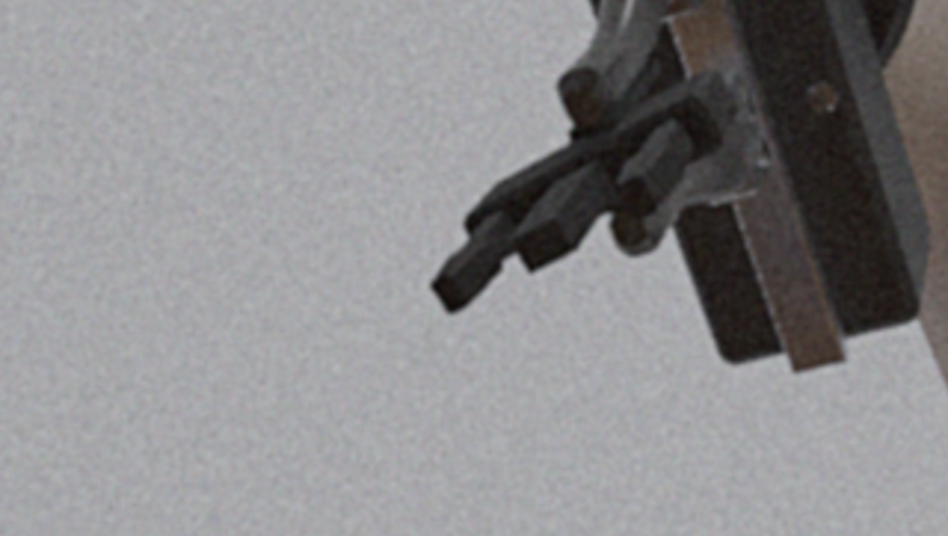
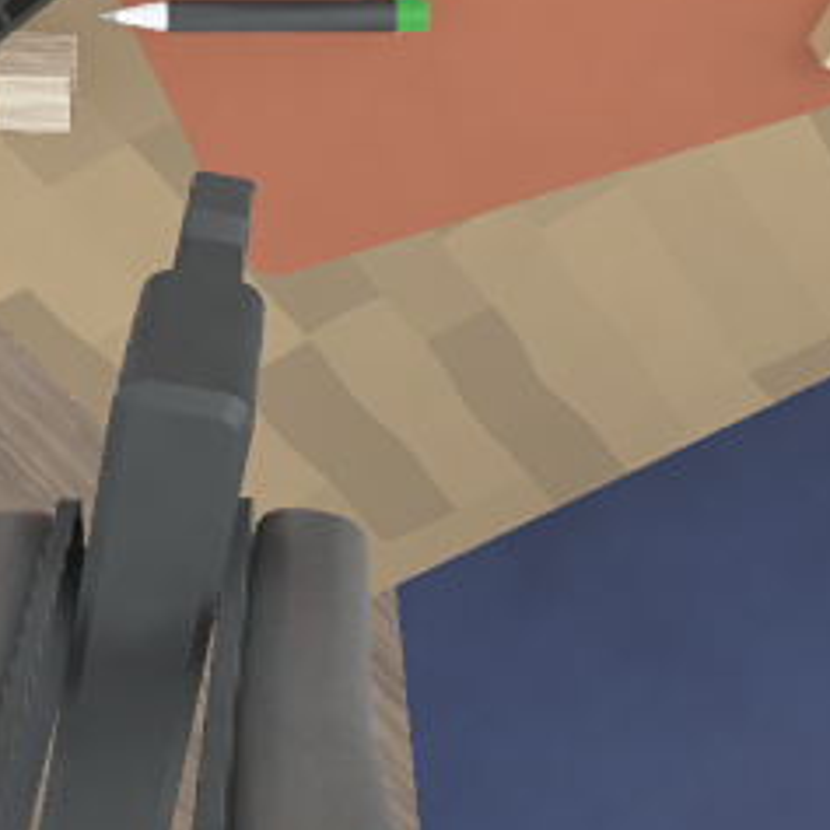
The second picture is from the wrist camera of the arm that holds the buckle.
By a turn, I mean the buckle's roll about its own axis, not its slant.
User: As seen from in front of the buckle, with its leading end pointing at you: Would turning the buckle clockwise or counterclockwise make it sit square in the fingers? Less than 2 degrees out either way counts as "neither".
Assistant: Clockwise
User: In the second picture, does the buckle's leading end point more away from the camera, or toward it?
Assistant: Away
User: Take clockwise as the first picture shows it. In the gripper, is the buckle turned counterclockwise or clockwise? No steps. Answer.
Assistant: Counterclockwise
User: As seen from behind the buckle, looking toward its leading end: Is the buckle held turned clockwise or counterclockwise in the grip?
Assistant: Clockwise
